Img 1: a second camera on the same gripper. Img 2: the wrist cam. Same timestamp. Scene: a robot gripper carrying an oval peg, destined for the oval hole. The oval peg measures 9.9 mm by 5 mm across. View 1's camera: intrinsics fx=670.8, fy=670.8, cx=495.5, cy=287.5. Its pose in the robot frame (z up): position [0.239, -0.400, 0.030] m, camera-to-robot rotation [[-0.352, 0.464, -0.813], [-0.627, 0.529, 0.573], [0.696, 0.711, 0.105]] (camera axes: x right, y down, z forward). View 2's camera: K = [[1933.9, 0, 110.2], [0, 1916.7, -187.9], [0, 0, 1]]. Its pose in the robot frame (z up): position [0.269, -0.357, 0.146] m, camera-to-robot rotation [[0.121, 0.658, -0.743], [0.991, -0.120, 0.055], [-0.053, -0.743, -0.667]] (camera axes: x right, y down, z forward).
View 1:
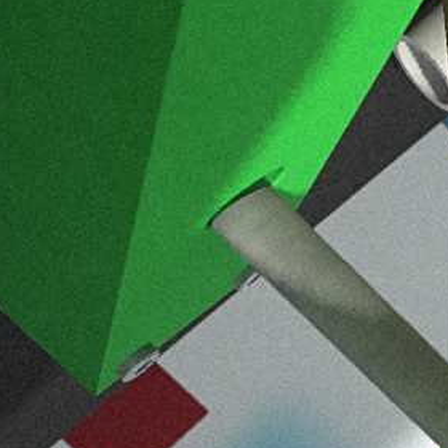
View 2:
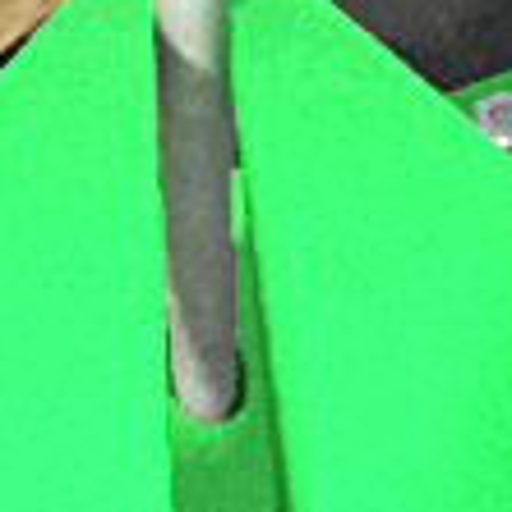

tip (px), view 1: [240, 204]
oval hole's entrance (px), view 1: [248, 197]
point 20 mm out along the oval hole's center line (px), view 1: [380, 328]
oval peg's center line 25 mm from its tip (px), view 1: [407, 367]
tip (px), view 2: [204, 371]
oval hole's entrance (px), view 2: [198, 358]
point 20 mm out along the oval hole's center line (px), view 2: [191, 205]
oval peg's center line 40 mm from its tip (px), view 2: [191, 29]
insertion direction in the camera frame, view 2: [0.05, 0.74, 0.67]
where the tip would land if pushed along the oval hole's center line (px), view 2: [204, 372]
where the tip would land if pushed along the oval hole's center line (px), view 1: [239, 203]

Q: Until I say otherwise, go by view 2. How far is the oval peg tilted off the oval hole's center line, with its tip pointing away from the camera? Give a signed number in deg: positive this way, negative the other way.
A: 0

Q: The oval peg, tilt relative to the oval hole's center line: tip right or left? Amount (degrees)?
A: 0°

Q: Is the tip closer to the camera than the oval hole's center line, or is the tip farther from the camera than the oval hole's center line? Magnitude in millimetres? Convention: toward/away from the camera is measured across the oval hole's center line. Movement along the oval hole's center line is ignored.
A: closer, 1 mm

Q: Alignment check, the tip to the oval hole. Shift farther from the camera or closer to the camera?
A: farther

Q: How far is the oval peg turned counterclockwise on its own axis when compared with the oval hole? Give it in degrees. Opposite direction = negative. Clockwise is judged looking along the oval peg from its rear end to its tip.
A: -21

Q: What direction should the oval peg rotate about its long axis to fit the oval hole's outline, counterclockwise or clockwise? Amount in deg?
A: counterclockwise, 21°

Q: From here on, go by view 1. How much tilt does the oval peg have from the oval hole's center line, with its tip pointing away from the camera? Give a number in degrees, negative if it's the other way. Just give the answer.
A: 0
